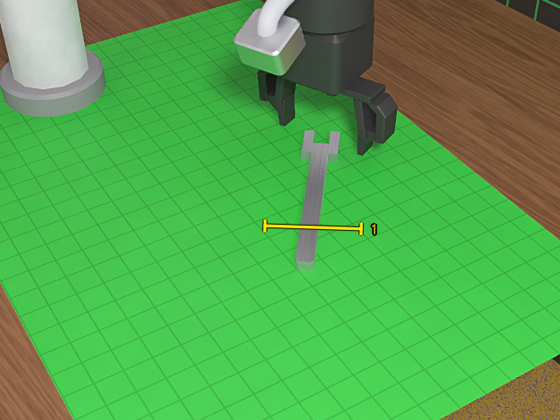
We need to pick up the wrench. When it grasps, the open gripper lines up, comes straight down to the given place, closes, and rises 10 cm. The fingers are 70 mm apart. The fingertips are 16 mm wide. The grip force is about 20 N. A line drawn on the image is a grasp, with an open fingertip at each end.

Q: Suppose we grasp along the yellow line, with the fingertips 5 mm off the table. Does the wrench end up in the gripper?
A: Yes
